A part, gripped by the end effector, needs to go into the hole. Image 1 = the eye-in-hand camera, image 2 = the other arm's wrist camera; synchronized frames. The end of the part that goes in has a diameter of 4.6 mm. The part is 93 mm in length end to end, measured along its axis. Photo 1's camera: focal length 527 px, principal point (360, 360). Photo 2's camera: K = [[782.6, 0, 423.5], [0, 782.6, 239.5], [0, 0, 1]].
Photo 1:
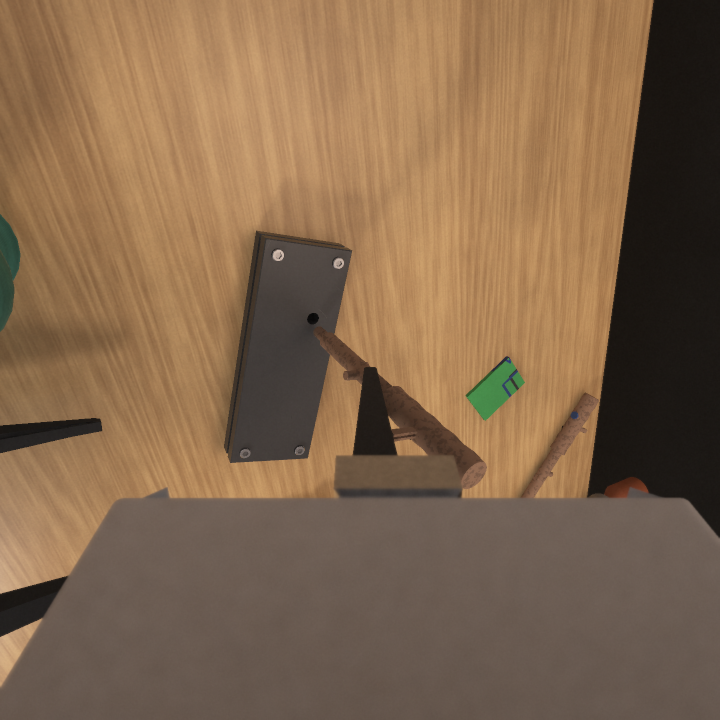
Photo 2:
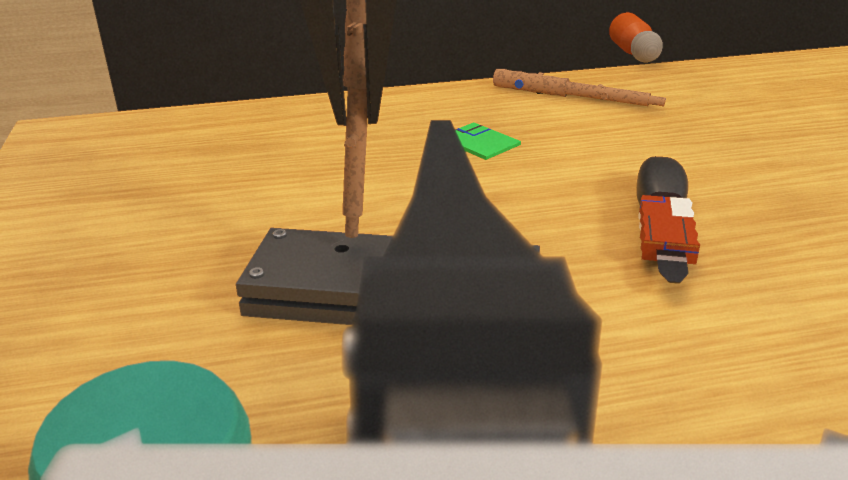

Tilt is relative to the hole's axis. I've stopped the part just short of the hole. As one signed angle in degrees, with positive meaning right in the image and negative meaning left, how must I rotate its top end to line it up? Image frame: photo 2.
-6.4°
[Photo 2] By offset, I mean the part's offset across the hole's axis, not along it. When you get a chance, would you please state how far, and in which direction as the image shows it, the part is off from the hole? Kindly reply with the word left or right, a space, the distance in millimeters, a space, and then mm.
right 3.7 mm
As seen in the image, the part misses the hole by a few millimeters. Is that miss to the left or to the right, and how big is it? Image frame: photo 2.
To the right, 3.7 mm
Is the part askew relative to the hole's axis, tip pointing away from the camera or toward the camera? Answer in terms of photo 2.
Toward
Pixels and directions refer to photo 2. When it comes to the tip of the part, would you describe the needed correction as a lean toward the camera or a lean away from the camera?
Away
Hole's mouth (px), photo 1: (313, 318)
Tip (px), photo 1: (318, 331)
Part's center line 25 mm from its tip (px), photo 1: (349, 360)
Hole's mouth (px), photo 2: (341, 248)
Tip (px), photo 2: (351, 235)
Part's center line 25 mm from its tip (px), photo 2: (354, 166)
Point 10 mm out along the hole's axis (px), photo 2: (339, 223)
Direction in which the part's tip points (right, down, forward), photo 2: [-0.08, 0.91, 0.41]
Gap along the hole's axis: 5.1 mm
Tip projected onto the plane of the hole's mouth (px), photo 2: (352, 247)
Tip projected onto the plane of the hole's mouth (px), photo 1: (313, 326)
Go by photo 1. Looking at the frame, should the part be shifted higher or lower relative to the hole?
Higher
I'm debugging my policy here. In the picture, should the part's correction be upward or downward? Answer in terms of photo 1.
Upward
